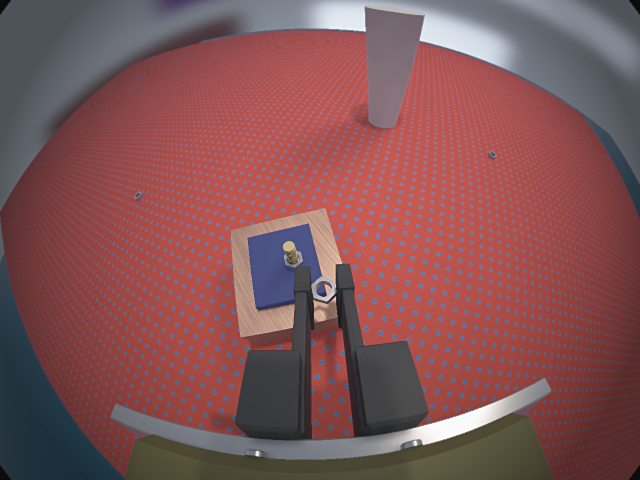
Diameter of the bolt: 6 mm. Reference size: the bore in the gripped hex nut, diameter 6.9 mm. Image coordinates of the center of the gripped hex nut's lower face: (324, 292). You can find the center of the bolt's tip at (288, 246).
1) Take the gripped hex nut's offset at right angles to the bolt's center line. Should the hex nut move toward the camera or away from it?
away
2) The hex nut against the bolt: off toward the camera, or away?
toward the camera
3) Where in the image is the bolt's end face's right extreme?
(294, 244)
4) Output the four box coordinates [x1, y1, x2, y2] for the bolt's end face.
[282, 241, 294, 251]
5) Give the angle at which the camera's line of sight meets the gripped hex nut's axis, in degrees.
17 degrees
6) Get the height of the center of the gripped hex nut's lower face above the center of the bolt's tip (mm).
3.3 mm
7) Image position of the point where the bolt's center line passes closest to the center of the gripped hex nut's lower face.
(287, 243)
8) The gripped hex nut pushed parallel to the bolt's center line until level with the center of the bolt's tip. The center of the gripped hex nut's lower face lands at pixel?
(324, 294)
